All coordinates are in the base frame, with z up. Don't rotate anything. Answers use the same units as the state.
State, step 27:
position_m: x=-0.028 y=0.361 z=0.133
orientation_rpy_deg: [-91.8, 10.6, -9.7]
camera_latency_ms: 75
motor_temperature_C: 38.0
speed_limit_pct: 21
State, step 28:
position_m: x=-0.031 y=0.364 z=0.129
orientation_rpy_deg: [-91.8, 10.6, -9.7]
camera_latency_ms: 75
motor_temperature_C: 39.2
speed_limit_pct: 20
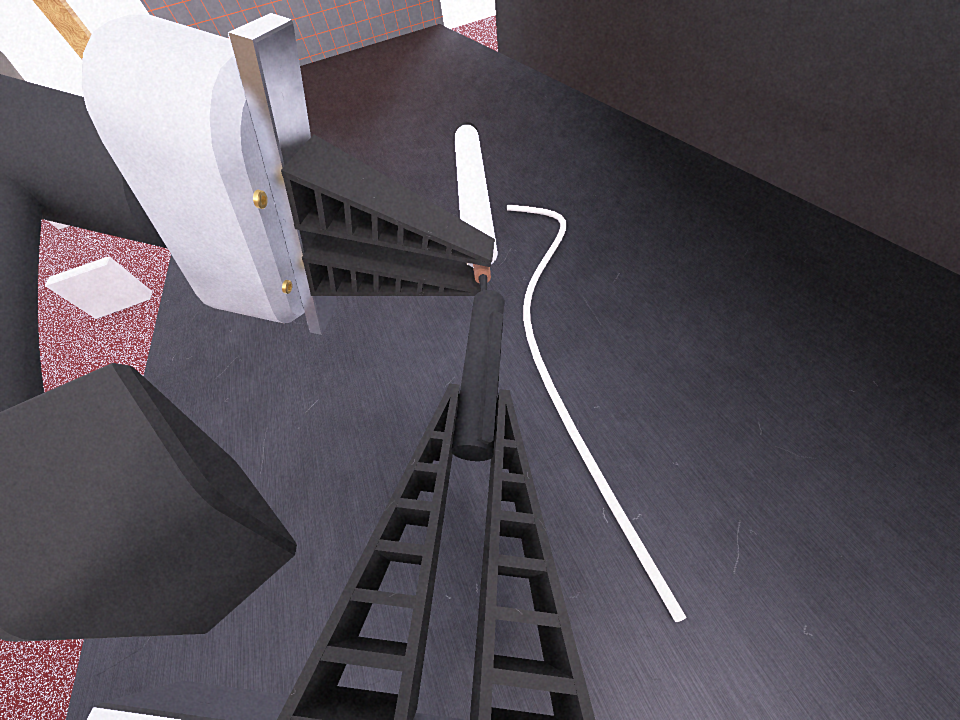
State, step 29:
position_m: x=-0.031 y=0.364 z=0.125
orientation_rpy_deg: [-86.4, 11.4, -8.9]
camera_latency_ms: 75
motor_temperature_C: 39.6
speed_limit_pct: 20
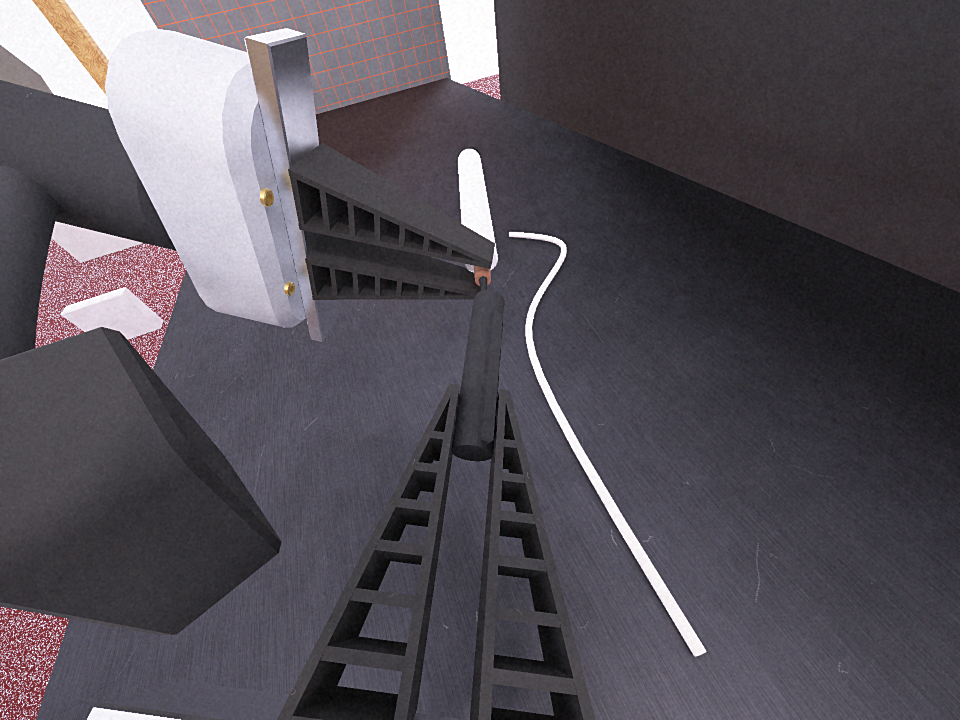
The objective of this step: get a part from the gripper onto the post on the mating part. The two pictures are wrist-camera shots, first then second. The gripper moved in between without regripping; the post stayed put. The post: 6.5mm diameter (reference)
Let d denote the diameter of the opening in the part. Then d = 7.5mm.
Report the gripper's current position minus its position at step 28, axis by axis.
x=0.000 y=0.000 z=-0.004
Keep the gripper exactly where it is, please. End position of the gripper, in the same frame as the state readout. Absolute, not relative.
x=-0.031 y=0.364 z=0.125
